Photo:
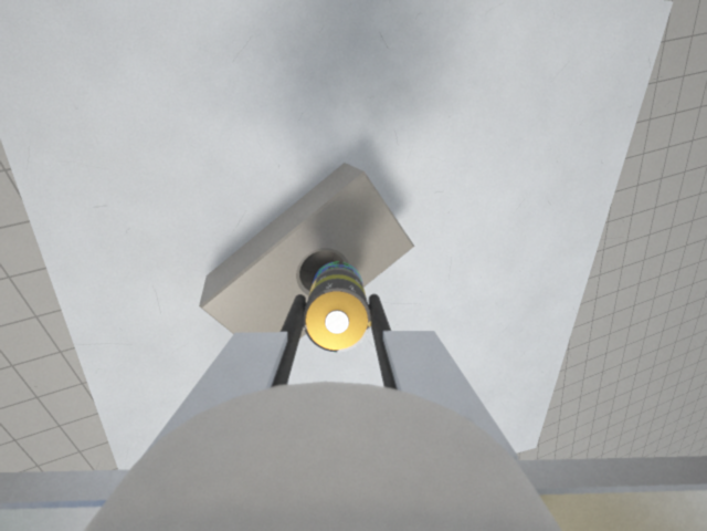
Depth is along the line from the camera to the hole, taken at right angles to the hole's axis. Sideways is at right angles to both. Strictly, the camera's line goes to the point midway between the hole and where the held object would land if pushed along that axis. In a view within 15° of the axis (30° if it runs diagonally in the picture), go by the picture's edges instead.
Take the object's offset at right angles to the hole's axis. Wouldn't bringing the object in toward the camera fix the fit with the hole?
Yes
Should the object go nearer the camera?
Yes
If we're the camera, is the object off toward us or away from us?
away from us
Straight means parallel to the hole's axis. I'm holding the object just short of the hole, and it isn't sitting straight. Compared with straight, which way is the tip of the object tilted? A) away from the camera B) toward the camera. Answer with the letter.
A
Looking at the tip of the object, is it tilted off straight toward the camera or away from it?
Away
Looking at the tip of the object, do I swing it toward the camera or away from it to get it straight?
Toward
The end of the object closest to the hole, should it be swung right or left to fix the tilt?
It should be swung left.
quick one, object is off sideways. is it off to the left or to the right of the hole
to the right
